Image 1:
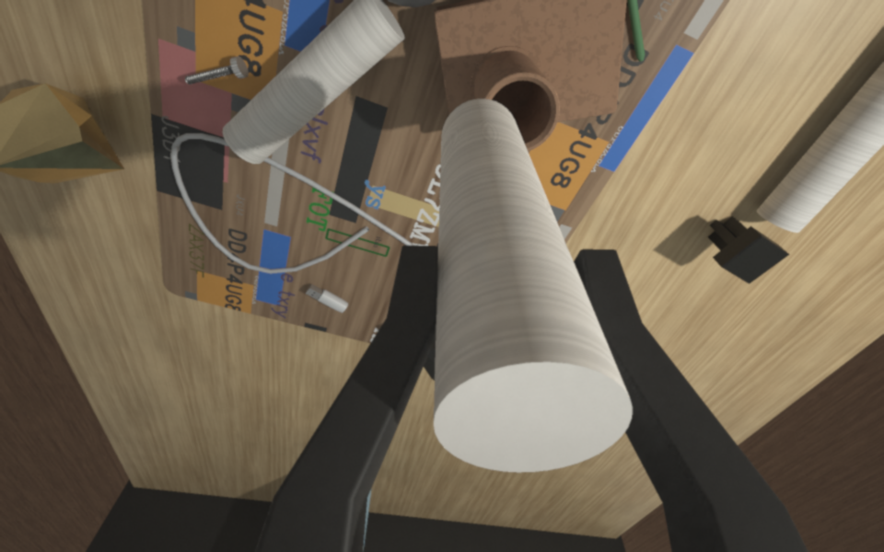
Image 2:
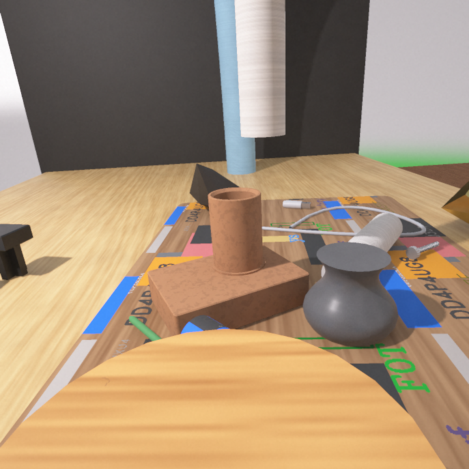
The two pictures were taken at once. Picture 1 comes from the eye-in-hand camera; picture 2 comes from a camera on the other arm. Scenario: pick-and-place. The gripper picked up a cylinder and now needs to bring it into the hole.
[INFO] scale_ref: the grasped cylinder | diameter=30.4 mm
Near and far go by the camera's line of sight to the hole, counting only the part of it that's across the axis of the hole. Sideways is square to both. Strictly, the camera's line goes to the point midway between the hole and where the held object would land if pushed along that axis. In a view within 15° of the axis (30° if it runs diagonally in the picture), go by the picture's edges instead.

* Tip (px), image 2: (263, 134)
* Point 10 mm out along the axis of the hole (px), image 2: (233, 179)
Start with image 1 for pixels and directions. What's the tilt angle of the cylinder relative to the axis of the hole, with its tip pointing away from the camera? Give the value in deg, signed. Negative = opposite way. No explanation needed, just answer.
0
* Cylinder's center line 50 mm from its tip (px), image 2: (261, 53)
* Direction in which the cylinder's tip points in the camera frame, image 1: [0.01, -0.62, 0.79]
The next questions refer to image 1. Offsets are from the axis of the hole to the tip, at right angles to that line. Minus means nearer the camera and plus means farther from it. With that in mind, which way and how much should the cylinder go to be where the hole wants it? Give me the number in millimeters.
+11 mm
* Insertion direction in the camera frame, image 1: [0.01, -0.62, 0.79]
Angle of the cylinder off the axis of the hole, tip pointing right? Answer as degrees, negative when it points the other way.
0
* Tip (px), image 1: (479, 138)
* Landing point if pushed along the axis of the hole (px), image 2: (264, 190)
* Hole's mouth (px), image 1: (519, 115)
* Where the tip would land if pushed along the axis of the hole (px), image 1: (474, 109)
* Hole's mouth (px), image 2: (234, 193)
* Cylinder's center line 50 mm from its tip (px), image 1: (489, 197)
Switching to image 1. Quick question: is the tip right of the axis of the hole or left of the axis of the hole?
Left
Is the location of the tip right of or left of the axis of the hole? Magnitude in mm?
Left, 19 mm
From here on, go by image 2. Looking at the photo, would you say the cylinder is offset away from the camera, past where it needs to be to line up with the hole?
Yes
